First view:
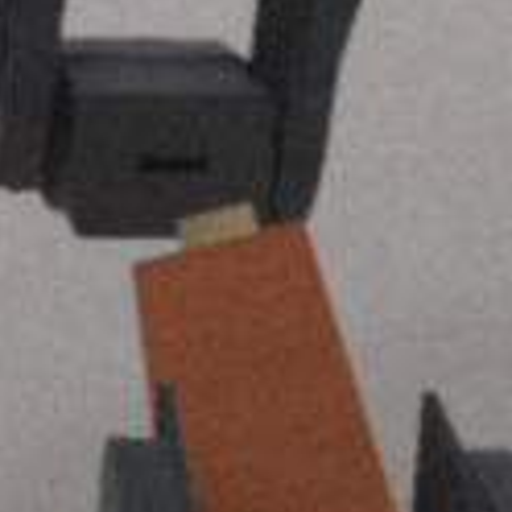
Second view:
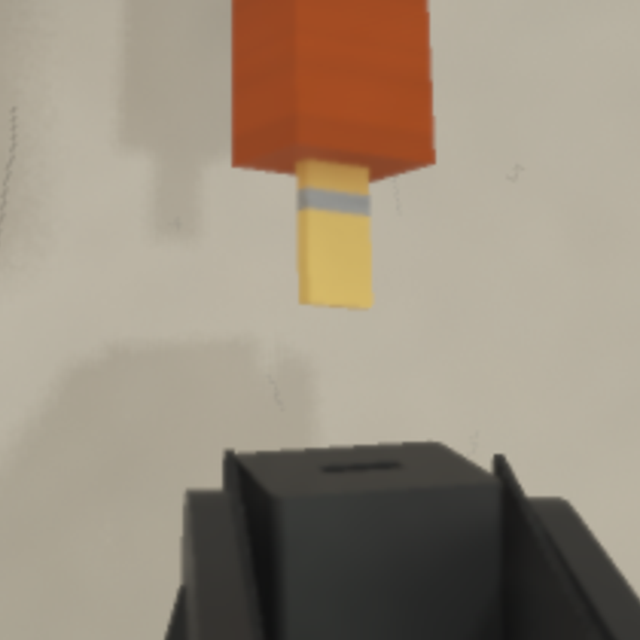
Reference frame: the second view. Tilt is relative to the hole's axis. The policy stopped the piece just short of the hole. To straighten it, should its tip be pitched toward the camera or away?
Its tip should be pitched away from the camera.

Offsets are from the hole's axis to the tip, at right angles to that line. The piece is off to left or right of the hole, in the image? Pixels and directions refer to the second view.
Left

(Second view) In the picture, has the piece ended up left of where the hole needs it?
Yes

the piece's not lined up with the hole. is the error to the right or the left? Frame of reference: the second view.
to the left

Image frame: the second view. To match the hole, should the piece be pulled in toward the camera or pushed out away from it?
Pulled in
